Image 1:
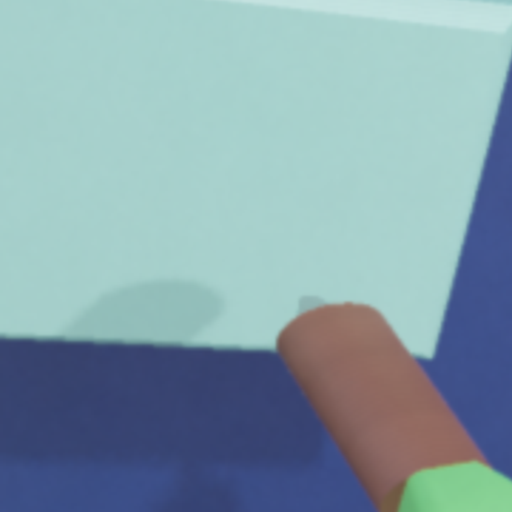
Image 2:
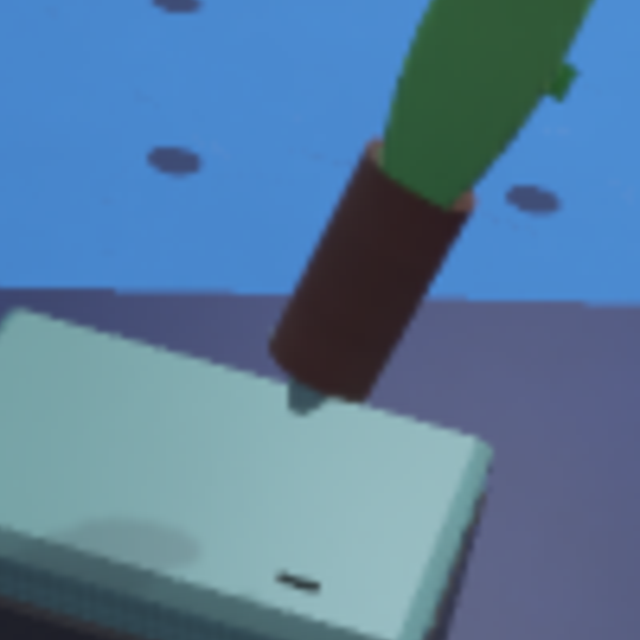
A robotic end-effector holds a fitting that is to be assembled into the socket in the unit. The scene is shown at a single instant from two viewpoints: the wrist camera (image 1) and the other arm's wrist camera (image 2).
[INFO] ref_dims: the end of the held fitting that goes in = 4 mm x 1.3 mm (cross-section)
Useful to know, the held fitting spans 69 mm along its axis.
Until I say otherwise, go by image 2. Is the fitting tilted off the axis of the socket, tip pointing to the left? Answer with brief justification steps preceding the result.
Tip at (296, 411)
30 mm back along its center line: (449, 121)
If it were straight, that would be at (355, 79)
The difference has a component of 100.4 px to the right
At about 12.86 px/mm, that's 100.4 / 12.86 = 7.8 mm
Its rear end leans asin(7.8 / 30) = 15° that way, so its tip points to the left
Final answer: yes

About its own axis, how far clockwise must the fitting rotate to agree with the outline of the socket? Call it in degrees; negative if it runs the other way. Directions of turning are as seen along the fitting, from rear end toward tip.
-1

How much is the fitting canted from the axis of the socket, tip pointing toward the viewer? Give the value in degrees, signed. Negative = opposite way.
-4

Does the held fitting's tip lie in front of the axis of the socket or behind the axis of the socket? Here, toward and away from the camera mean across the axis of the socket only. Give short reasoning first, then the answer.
Image 2: tip at (296, 411), socket at (298, 583)
Image 1: tip at (308, 298), socket at (324, 311)
Let g be the gap along the axis, d the offset away from image 2's camera, and s the offset to the right in image 2
s ≈ -3.1 mm
In image 2 it looks 14.8 mm out along the axis: 0.79 g + 0.61 d + 0.01 s = 14.8
In image 1 it looks -1.4 mm out along the axis: 0.6 g - 0.78 d + 0.16 s = -1.4
Solving: g = 11.2 mm, d = 9.8 mm
Final answer: behind
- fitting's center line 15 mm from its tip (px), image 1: (382, 410)
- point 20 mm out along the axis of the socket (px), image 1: (358, 450)
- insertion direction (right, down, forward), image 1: [-0.26, -0.55, 0.79]
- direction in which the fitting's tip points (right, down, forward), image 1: [-0.50, -0.56, 0.66]
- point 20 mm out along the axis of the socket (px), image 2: (336, 391)
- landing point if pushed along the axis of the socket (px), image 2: (278, 513)
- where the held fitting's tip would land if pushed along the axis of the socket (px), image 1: (291, 226)
